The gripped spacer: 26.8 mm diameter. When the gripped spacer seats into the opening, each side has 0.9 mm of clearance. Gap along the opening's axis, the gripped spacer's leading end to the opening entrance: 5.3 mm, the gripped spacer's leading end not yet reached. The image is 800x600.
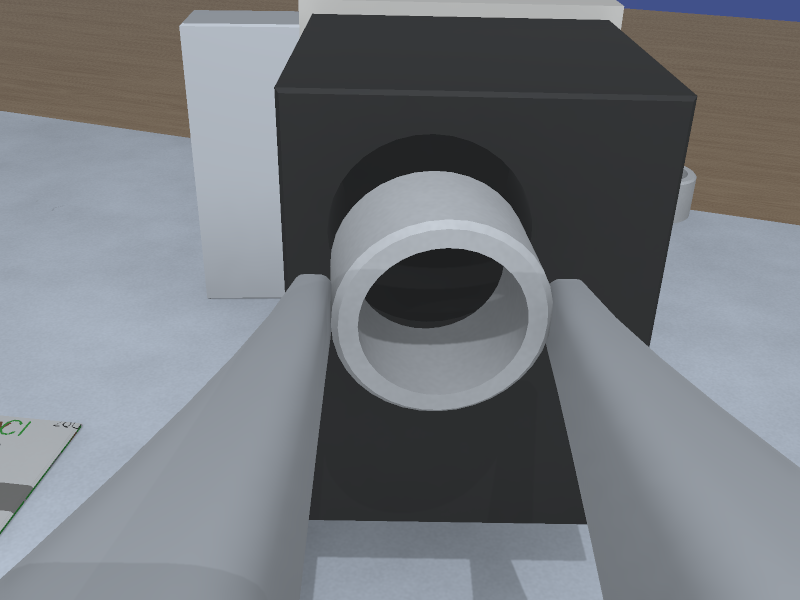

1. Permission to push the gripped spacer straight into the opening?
No. Tilt the gripped spacer's tail end 4° left, pivoting on its leading end. Shift the gripped spacer 2.2 mm to the near side. Then push it straight in.
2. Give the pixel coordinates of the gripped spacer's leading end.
(429, 264)
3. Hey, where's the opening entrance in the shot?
(429, 233)
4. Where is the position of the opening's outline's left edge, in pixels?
(328, 240)
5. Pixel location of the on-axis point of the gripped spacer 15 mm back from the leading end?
(442, 321)
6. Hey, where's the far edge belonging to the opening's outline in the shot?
(435, 321)
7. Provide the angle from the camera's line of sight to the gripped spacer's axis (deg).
28°
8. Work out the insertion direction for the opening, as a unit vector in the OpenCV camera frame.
[0.00, -0.48, 0.88]
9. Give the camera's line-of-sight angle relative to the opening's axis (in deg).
24°
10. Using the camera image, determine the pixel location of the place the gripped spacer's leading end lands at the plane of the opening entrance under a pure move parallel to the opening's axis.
(428, 247)
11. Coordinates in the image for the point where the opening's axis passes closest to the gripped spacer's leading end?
(430, 249)
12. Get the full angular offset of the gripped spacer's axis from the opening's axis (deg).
5°
